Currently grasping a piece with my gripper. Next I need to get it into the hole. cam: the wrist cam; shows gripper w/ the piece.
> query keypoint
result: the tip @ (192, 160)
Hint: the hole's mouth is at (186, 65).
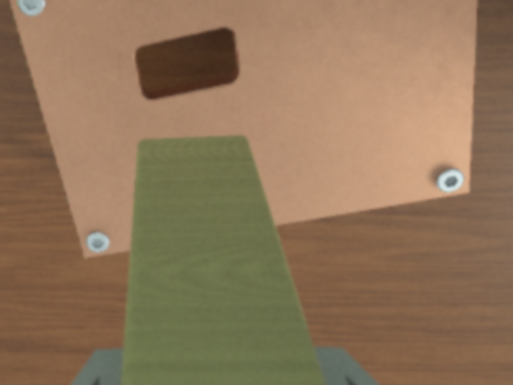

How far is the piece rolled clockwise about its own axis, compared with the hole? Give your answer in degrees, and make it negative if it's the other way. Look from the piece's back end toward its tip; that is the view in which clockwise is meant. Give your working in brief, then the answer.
Across its tip, its midline runs from (143, 162) to (240, 159)
Matched to the hole, that would run from (144, 170) to (240, 151)
So it's rolled about 10° clockwise
Final answer: +10
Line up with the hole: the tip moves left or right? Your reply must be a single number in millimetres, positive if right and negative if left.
+1.4
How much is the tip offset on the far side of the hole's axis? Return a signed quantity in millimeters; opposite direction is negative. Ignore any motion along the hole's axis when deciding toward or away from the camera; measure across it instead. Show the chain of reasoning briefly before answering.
Tip at (192, 160), hole at (186, 65)
Gap along the axis ≈ 38.9 mm
Pushed straight in, it lands at (185, 98)
Its miss has a component of 32.6 px away from the camera
Scale that way ≈ 4.02 px/mm
Offset = 32.6 / 4.02 = 8.1 mm
Final answer: +8.1
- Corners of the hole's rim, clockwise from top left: (132, 49), (233, 26), (240, 81), (143, 102)
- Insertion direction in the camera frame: [0.07, -0.53, 0.84]
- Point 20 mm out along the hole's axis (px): (190, 91)
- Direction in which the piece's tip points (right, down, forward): [0.07, -0.52, 0.85]
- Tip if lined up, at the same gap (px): (194, 121)
